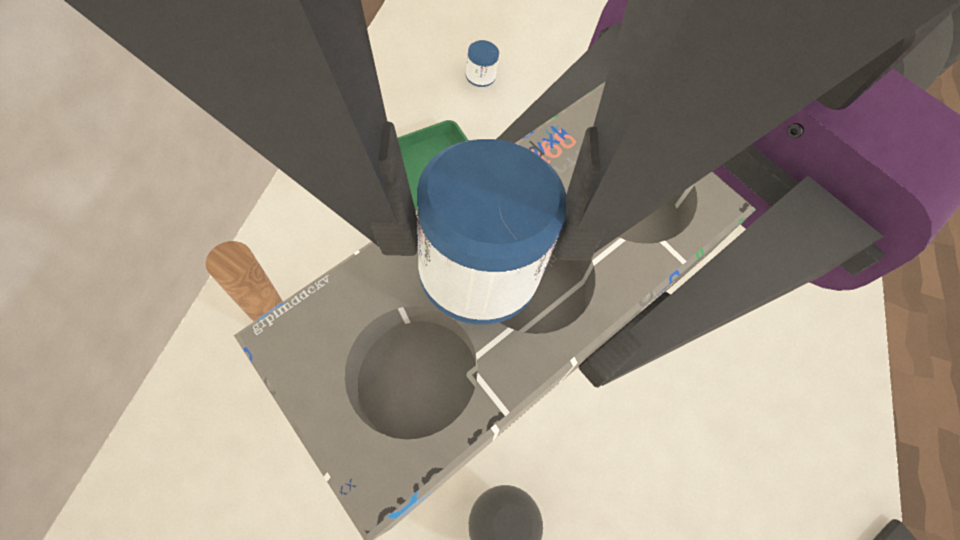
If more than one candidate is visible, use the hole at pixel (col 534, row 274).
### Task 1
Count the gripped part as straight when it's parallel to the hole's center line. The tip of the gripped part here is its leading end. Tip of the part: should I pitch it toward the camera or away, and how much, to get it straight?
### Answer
Away, 8°
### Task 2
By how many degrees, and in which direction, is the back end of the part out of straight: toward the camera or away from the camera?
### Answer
8°, away from the camera
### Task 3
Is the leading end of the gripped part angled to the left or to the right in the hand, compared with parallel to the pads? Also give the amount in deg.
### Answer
Left, 5°
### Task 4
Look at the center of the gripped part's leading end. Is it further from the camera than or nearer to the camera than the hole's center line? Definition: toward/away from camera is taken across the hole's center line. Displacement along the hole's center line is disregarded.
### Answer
Nearer
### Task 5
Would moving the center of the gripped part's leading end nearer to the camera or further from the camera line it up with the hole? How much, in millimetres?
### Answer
Further, 2.6 mm
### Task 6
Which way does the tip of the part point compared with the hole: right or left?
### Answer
Left
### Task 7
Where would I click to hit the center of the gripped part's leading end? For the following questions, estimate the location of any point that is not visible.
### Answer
[478, 273]
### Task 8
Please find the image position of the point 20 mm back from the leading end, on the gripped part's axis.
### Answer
[486, 227]
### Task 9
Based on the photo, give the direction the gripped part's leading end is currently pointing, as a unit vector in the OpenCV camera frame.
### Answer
[-0.10, 0.50, 0.86]
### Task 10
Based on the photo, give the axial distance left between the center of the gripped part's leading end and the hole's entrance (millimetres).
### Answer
2.2 mm
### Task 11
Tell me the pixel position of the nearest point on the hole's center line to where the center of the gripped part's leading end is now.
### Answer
[534, 270]
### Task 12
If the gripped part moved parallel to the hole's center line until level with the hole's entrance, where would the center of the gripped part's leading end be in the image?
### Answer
[478, 276]
